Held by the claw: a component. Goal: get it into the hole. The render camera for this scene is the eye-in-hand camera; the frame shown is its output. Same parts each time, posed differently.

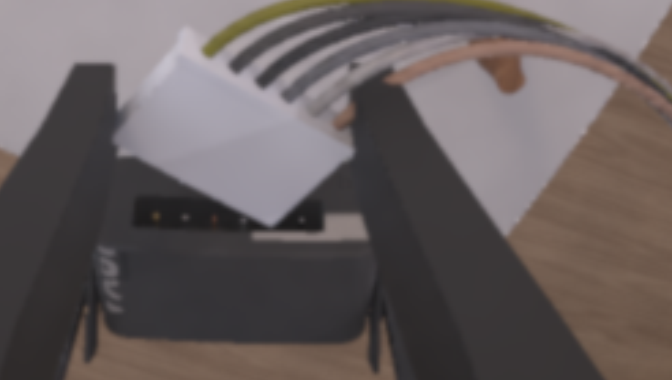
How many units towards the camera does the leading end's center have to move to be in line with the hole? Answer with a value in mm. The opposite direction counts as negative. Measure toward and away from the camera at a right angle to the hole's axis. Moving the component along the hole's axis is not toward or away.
+1.4
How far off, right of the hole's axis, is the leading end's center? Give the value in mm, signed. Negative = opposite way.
-7.1
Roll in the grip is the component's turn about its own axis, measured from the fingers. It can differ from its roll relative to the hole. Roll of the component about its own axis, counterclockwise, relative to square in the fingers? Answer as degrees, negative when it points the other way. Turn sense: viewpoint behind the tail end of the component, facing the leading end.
-5
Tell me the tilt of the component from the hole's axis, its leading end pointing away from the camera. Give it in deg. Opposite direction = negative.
-4
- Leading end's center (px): (193, 172)
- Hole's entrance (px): (228, 215)
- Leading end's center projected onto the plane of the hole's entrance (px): (194, 210)

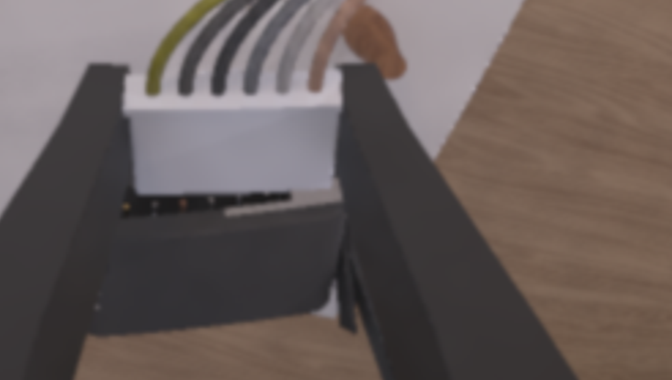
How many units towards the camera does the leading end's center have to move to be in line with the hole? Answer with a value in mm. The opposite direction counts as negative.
-3.3
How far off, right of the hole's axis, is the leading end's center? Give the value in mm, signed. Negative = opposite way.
+7.2
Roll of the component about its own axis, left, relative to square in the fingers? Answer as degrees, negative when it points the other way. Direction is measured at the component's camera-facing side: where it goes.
-2
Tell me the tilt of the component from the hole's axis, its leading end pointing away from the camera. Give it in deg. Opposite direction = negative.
+5
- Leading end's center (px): (233, 177)
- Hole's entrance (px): (197, 196)
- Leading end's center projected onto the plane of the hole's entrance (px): (231, 209)

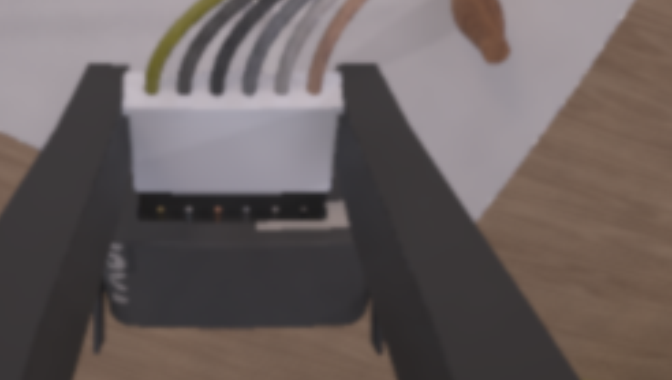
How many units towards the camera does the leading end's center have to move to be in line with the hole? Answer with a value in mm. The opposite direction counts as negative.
0.0
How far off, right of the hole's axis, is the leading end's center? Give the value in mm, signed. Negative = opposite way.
0.0
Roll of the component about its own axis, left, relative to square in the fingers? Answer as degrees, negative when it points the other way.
0
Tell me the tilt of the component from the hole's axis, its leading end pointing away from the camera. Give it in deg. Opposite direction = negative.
0
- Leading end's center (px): (232, 177)
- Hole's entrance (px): (232, 205)
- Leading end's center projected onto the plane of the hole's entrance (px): (232, 205)

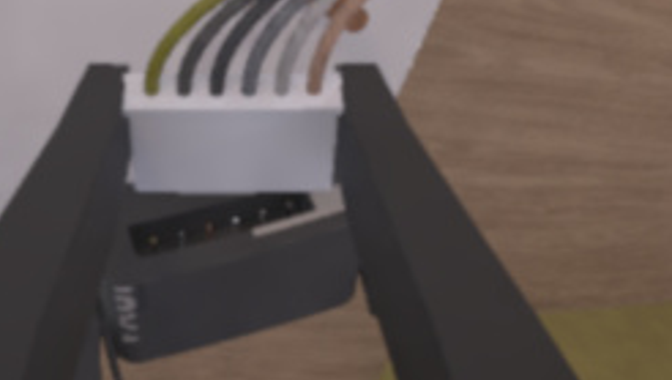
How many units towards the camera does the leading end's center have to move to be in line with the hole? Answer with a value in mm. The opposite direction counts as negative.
+1.5
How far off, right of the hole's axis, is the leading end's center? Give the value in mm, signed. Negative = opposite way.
+2.3
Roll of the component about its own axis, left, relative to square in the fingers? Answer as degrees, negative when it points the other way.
0
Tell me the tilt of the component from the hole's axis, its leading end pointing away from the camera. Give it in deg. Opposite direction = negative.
0
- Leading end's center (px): (233, 176)
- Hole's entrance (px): (222, 219)
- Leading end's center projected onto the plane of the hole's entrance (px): (233, 213)

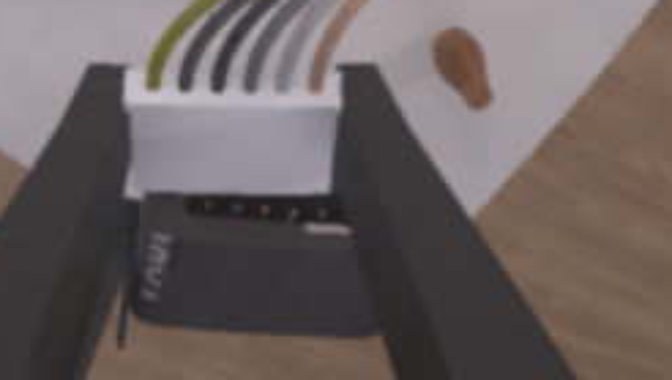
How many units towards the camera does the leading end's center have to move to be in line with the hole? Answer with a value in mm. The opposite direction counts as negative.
-2.8
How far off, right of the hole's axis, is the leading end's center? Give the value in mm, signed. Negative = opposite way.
-11.4
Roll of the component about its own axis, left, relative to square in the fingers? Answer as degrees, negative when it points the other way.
+1
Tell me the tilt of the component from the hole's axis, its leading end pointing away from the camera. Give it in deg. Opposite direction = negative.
+2
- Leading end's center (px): (230, 178)
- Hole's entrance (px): (281, 206)
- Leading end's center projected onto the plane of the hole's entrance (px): (224, 202)

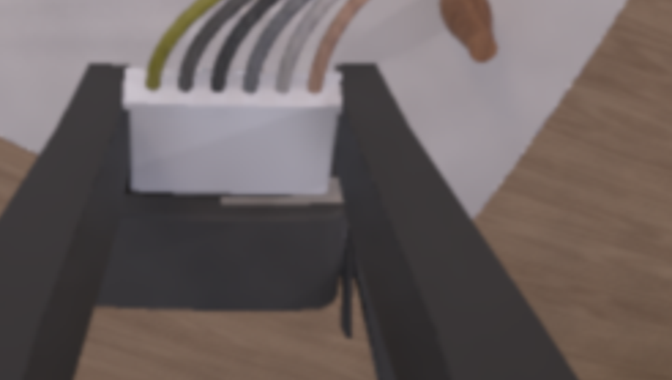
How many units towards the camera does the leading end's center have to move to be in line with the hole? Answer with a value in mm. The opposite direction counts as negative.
-2.3
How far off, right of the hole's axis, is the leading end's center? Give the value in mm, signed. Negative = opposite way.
+6.6
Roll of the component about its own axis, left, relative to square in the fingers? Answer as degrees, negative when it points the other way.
0
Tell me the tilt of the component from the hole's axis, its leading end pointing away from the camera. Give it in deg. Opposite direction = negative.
-1
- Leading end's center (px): (229, 178)
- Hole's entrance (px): (196, 179)
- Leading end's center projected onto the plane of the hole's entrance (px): (229, 187)
